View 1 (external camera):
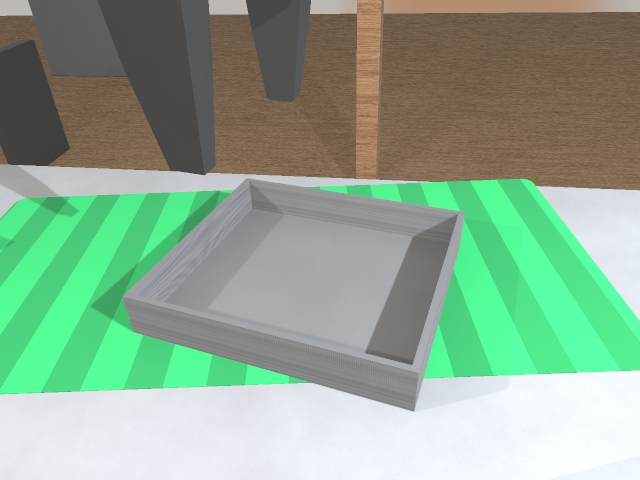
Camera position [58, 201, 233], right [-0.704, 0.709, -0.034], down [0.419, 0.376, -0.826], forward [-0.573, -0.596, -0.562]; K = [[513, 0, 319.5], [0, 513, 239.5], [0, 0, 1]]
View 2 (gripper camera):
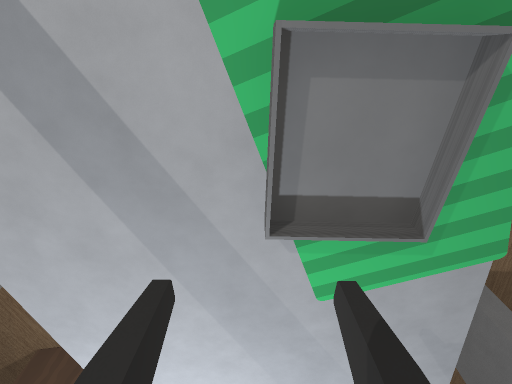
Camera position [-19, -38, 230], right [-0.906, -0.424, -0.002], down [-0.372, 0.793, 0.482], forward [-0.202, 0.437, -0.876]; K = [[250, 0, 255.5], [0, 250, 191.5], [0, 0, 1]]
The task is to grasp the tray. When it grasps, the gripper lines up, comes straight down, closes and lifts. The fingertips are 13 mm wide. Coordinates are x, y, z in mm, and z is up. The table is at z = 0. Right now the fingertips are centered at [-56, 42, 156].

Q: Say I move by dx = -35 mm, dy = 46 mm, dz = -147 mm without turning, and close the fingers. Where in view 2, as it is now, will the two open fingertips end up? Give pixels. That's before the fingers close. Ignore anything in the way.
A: [234, 210] and [300, 211]

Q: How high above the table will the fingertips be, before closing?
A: 9 mm

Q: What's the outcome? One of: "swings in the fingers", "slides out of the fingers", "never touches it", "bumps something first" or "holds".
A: holds

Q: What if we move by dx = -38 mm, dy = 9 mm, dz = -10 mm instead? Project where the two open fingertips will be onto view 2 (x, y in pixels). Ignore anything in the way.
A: [247, 305] and [383, 306]

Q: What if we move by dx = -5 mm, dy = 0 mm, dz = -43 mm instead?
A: [203, 230] and [322, 231]

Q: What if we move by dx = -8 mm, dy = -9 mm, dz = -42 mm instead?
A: [214, 222] and [336, 223]

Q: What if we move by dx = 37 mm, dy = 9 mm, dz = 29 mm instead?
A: [21, 347] and [243, 349]

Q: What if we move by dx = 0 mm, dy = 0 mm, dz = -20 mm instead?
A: [185, 255] and [323, 256]
